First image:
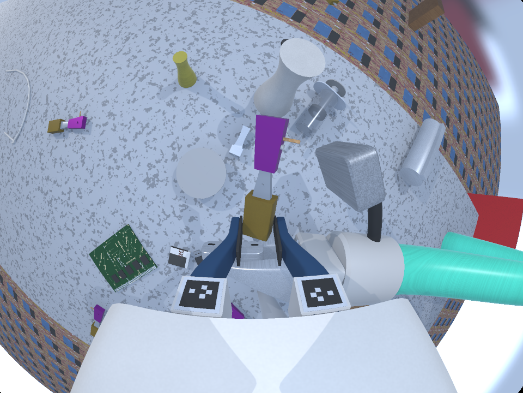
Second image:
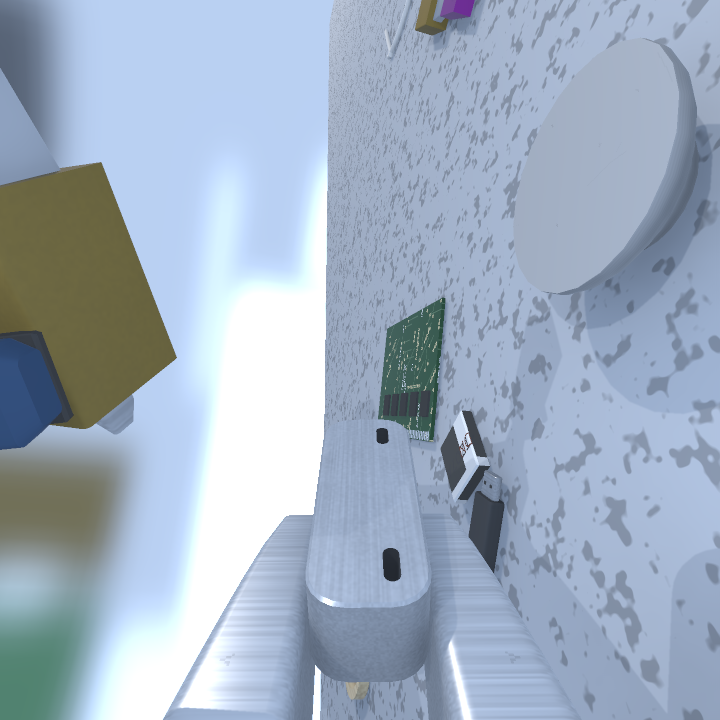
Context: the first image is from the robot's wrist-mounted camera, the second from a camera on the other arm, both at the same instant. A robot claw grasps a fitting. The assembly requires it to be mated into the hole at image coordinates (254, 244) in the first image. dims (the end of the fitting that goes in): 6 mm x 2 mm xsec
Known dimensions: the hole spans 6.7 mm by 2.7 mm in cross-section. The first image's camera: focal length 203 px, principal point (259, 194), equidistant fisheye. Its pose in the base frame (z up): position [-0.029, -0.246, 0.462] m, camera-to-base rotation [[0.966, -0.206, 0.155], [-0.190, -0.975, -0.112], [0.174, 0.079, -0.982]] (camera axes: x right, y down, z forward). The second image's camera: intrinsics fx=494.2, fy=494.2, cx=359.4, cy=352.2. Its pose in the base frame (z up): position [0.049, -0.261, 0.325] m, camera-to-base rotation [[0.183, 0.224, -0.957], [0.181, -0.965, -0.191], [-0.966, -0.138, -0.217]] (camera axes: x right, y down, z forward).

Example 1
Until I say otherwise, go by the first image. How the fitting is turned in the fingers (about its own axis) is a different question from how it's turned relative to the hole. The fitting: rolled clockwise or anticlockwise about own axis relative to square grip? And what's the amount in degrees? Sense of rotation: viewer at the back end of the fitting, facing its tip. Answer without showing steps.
21 deg clockwise
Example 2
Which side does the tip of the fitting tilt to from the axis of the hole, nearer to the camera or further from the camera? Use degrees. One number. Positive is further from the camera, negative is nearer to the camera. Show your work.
If it were straight, the fitting would be seen about 59° from end-on
It's seen about 51° from end-on
Its back end leans 59 - 51 = 8° nearer to the camera, so its tip points further from the camera
Final answer: 8
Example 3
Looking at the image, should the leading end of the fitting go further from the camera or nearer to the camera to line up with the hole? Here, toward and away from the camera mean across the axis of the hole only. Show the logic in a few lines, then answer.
The first image: tip at (255, 240), hole at (254, 244)
The second image: tip at (123, 427), hole at (391, 564)
Let g be the gap along the axis, d the offset away from the first image's camera, and s the offset to the right in the first image
s ≈ 0.9 mm
In the first image it looks 2.4 mm out along the axis: 0.85 g + 0.53 d = 2.4
In the second image it looks -35.9 mm across the axis (right is positive): 1.0 d + 0.06 s = -35.9
Solving: g = 25.2 mm, d = -36.0 mm
Final answer: Further
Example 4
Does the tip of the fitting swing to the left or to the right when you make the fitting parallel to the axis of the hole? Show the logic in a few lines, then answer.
Tip at (255, 240)
50 mm back along its center line: (266, 165)
If it were straight, that would be at (255, 161)
The difference has a component of 10.7 px to the right
At about 1.86 px/mm, that's 10.7 / 1.86 = 5.8 mm
Its back end leans asin(5.8 / 50) = 7° that way, so its tip points to the left
Final answer: Right
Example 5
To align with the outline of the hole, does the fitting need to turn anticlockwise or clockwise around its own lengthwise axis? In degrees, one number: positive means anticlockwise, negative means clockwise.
20
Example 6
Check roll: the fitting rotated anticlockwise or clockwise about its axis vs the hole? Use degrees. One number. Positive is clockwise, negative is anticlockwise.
20
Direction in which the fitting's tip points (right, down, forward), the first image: [-0.12, 0.89, 0.43]
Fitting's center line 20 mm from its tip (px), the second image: (56, 288)
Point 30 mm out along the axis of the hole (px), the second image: (393, 389)
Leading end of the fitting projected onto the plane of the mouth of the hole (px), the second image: (156, 571)
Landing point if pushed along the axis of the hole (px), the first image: (256, 271)
